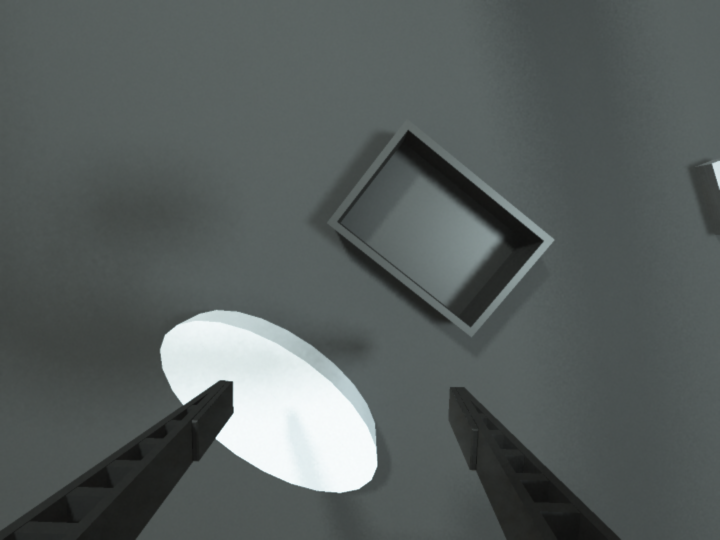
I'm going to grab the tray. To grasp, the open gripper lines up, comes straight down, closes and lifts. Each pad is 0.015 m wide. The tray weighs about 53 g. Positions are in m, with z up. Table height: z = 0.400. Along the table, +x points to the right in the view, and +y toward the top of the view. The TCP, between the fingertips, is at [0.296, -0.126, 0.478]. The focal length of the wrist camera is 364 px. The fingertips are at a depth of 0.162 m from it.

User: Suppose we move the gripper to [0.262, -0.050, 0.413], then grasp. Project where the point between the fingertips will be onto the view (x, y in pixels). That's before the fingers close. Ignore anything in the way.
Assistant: [291, 230]

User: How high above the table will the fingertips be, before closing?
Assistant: 0.013 m

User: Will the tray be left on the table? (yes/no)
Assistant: no

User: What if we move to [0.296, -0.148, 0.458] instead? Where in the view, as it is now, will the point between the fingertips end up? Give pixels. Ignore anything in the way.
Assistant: [344, 422]

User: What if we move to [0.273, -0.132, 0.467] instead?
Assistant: [294, 400]

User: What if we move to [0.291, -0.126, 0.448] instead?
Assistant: [335, 373]

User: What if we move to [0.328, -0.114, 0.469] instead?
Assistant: [410, 367]

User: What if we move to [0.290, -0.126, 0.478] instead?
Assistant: [327, 400]

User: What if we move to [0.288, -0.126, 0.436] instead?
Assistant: [332, 365]
